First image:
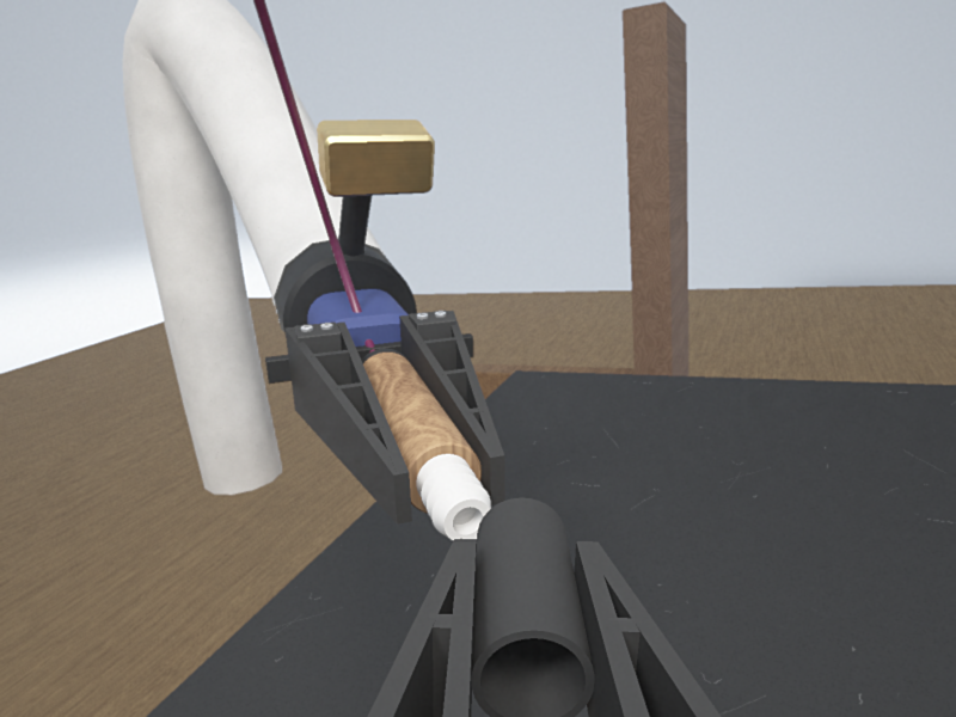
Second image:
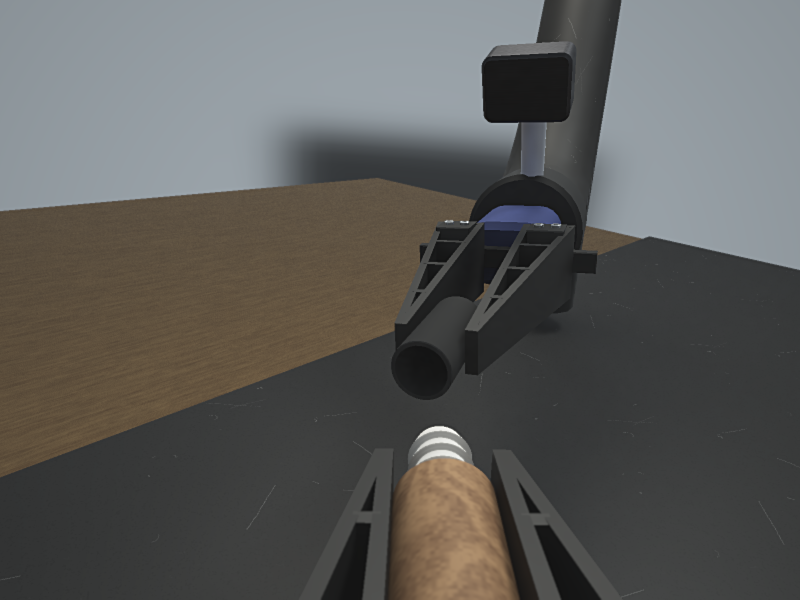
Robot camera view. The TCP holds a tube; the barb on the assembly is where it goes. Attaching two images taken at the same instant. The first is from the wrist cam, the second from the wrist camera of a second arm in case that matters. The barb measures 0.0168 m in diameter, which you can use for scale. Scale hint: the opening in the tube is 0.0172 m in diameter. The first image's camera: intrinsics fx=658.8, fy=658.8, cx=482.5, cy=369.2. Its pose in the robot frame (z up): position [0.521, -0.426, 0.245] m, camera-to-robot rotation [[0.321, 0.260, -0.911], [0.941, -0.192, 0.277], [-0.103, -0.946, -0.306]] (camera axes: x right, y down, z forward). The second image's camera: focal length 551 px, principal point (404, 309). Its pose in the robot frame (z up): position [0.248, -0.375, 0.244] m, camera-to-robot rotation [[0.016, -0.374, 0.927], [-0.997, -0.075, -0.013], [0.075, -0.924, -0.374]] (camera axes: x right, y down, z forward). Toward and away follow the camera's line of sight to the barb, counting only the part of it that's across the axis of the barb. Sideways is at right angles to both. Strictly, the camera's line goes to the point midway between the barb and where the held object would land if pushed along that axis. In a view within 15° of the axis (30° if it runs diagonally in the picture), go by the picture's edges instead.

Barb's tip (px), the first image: (467, 520)
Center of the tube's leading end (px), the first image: (521, 537)
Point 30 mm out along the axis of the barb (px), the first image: (509, 592)
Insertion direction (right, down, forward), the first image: [-0.33, -0.33, 0.89]
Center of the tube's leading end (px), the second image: (420, 371)
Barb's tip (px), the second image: (438, 447)
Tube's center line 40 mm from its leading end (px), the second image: (455, 324)
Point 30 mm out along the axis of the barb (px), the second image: (434, 396)
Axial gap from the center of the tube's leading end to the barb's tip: 25.9 mm
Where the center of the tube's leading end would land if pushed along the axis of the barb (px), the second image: (422, 411)
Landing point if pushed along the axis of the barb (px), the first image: (483, 482)

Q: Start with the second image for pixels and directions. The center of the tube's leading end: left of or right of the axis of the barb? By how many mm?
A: Left, 3.7 mm

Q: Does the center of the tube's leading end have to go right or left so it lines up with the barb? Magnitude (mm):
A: Right, 3.7 mm

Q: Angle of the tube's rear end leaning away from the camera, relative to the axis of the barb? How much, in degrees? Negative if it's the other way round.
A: -1

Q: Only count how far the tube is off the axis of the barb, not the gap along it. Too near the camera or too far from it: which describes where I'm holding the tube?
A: Too near the camera.

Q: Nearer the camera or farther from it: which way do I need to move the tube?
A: Farther from it.
